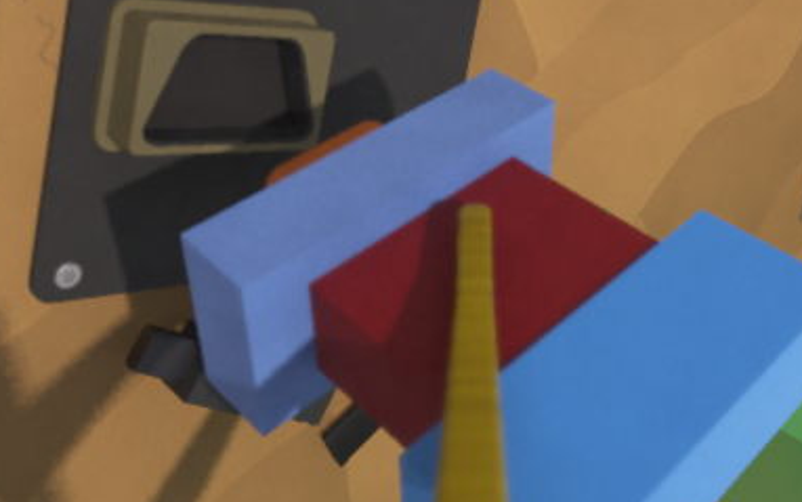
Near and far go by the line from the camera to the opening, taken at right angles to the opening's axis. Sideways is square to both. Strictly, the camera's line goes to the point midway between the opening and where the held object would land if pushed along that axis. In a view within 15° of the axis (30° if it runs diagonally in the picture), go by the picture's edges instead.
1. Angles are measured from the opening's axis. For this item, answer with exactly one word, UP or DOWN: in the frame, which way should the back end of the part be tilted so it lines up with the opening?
UP
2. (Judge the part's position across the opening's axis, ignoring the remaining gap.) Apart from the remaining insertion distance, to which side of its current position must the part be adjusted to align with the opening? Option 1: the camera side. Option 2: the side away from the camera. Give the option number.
1
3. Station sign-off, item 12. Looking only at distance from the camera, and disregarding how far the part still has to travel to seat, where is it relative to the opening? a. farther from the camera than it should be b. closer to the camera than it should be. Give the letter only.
a
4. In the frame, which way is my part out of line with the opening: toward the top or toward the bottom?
bottom
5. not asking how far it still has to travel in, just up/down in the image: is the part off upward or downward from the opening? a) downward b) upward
a
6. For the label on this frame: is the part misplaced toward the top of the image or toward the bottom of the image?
Bottom
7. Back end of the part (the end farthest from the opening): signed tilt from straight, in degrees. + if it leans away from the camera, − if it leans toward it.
8°
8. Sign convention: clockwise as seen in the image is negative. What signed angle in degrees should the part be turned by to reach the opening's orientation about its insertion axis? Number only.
-23
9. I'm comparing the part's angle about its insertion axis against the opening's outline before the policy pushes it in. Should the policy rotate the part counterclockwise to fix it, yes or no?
No.
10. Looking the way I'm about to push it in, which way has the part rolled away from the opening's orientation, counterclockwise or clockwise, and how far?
Counterclockwise, 23°.
